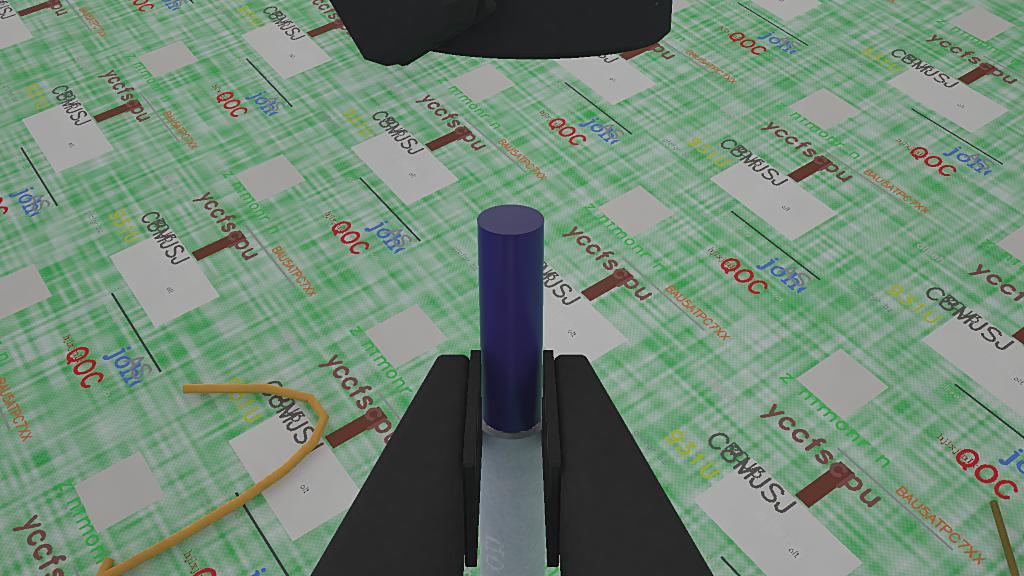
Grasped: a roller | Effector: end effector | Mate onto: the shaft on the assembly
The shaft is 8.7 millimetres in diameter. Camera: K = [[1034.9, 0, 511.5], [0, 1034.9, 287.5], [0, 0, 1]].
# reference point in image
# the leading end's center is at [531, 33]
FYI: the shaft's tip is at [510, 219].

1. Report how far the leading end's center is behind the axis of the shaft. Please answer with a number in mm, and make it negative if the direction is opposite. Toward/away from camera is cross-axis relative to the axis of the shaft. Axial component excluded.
0
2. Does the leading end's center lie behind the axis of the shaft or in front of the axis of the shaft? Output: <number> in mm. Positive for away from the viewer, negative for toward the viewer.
0
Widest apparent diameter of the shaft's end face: 67 px
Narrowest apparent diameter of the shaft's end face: 30 px
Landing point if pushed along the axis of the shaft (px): [530, 220]
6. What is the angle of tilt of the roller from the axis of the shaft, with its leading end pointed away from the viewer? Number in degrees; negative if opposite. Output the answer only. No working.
-7
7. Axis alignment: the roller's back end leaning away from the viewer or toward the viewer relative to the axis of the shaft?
Away
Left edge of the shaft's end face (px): [477, 219]
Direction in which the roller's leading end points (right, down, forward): [0.01, 0.91, 0.40]
